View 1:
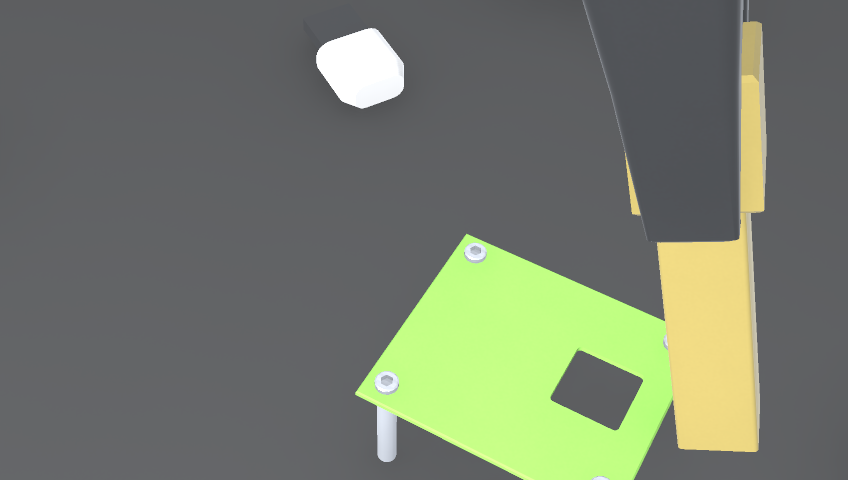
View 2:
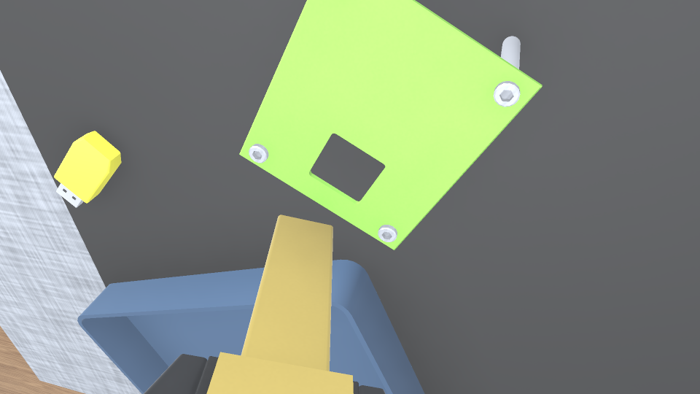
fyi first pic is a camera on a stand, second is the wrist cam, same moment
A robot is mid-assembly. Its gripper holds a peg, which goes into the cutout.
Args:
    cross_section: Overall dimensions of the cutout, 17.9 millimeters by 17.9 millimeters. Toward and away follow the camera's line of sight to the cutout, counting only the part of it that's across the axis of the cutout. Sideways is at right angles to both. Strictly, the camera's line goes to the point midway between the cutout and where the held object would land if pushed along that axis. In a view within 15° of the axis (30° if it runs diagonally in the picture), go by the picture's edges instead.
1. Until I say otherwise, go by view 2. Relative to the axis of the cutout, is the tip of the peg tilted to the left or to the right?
Left
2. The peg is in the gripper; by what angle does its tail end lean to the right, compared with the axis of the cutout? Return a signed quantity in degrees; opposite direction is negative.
10
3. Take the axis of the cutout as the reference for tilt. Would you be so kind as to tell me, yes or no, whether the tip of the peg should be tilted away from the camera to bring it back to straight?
No
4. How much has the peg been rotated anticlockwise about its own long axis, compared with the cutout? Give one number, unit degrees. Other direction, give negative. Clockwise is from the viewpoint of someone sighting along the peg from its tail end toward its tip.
16
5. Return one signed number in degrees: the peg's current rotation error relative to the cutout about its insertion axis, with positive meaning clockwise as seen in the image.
-16
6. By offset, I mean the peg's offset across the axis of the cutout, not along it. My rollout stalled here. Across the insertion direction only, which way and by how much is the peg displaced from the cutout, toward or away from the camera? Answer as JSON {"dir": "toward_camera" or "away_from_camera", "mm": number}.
{"dir": "away_from_camera", "mm": 29.2}
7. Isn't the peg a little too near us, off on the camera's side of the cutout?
No
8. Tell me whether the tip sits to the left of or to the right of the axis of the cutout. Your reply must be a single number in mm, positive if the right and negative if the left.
-0.9
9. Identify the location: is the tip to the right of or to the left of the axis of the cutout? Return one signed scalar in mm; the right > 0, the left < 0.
-0.9
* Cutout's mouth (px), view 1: [597, 387]
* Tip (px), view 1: [719, 423]
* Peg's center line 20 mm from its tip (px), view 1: [714, 356]
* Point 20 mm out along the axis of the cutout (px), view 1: [610, 341]
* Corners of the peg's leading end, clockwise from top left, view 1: [683, 396], [760, 398], [758, 452], [677, 448]
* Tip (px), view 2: [300, 244]
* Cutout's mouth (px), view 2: [345, 170]
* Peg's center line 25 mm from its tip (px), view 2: [293, 289]
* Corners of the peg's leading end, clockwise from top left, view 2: [278, 214], [334, 225], [321, 272], [268, 262]
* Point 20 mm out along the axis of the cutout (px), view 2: [323, 210]
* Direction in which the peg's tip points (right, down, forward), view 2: [-0.02, -0.40, 0.92]
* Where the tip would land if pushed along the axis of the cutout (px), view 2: [308, 230]
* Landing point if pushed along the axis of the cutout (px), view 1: [712, 438]
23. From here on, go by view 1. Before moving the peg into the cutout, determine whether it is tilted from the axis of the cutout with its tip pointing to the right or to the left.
Right
